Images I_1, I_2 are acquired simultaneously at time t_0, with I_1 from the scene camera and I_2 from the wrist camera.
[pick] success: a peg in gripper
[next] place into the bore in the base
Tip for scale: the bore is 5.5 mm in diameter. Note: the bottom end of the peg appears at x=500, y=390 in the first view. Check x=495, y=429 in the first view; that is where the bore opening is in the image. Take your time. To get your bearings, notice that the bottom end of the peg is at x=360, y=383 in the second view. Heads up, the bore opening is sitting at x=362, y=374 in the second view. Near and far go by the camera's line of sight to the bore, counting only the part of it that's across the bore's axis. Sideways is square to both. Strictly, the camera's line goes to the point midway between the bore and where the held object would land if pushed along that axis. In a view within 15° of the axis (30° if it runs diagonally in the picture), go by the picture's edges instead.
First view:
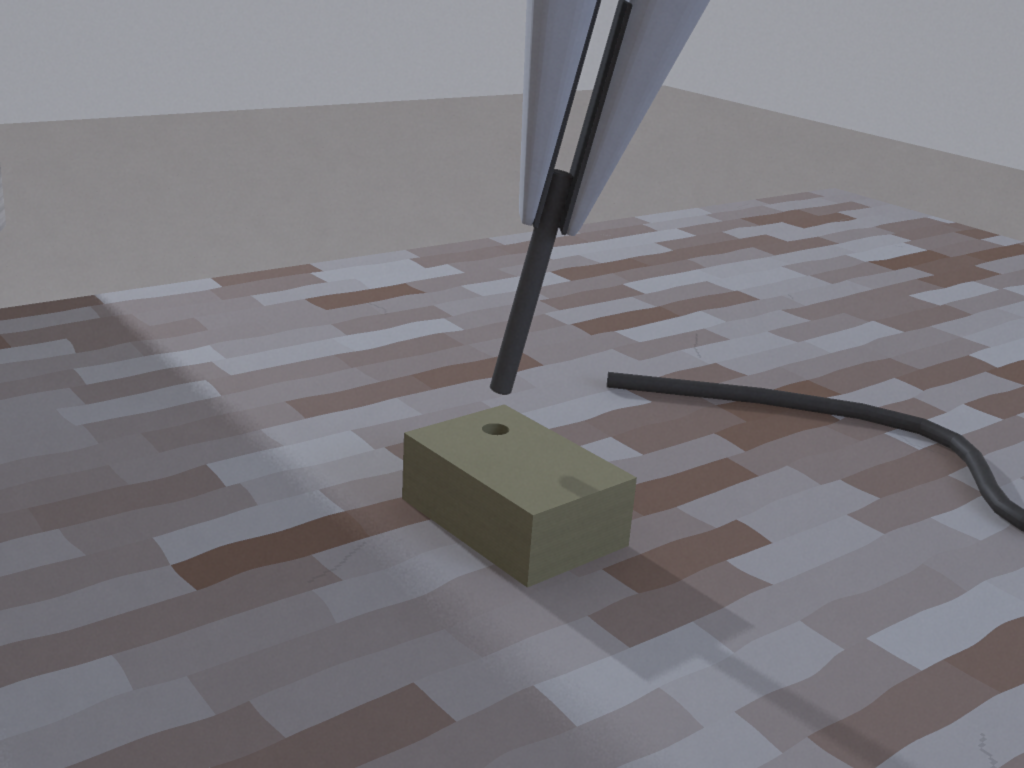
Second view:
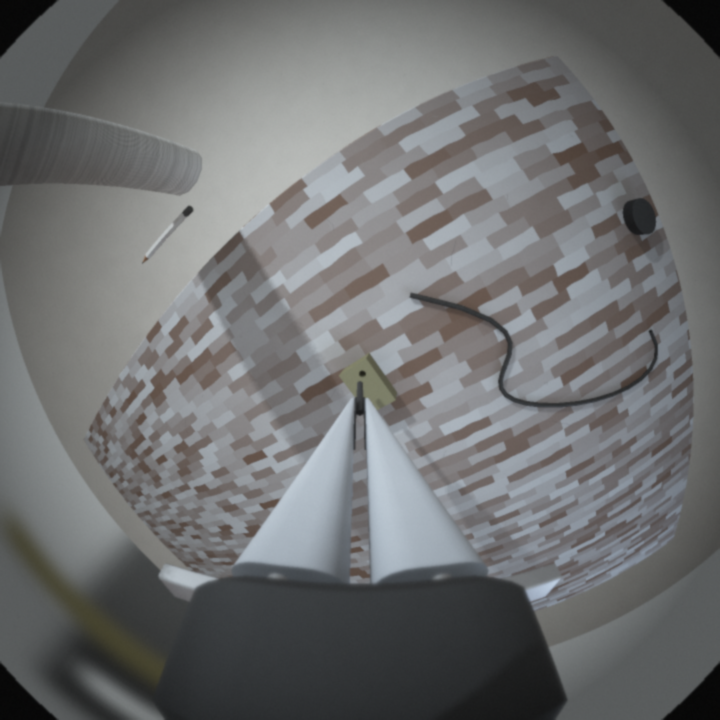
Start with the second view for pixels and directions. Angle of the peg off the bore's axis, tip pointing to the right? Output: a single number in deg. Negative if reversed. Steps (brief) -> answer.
Tip at x=360, y=383
30 mm back along its center line: x=360, y=402
If it were straight, that would be at x=350, y=402
The difference has a component of 8.5 px to the right
At about 1.63 px/mm, that's 8.5 / 1.63 = 5.2 mm
Its rear end leans asin(5.2 / 30) = 10° that way, so its tip points to the left
Answer: -10

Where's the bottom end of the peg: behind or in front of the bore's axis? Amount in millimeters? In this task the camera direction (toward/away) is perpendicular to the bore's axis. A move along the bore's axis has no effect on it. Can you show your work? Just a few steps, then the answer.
The second view: tip at x=360, y=383, bore at x=362, y=374
The first view: tip at x=500, y=390, bore at x=495, y=429
Let g be the gap along the axis, d the offset away from the second view's camera, and s the offset to the right in the second view
s ≈ 1.7 mm
In the second view it looks 7.0 mm out along the axis: 0.4 g + 0.92 d - 0.01 s = 7.0
In the first view it looks 7.5 mm out along the axis: 0.9 g - 0.4 d - 0.15 s = 7.5
Solving: g = 10.1 mm, d = 3.3 mm
Answer: 3.3 mm behind

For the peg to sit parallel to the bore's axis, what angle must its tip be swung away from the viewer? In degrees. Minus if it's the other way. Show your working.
Tip at x=360, y=383
30 mm back along its center line: x=360, y=402
If it were straight, that would be at x=350, y=402
The difference has a component of 3.9 px toward the viewer
At about 1.42 px/mm, that's 3.9 / 1.42 = 2.7 mm
Its rear end leans asin(2.7 / 30) = 5° that way, so its tip points away from the viewer
Answer: -5

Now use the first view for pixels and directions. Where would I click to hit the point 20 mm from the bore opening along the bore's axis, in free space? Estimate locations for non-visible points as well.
x=501, y=335

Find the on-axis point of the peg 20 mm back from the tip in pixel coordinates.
x=527, y=294

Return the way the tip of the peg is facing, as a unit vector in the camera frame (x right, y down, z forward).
[-0.26, 0.90, 0.36]

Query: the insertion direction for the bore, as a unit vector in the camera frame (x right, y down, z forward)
[-0.06, 0.92, 0.39]

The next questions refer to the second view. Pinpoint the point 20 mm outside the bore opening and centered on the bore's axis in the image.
x=356, y=384

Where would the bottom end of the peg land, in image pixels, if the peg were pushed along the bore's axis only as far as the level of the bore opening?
x=362, y=378

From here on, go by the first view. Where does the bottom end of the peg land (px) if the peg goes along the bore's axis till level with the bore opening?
x=497, y=437
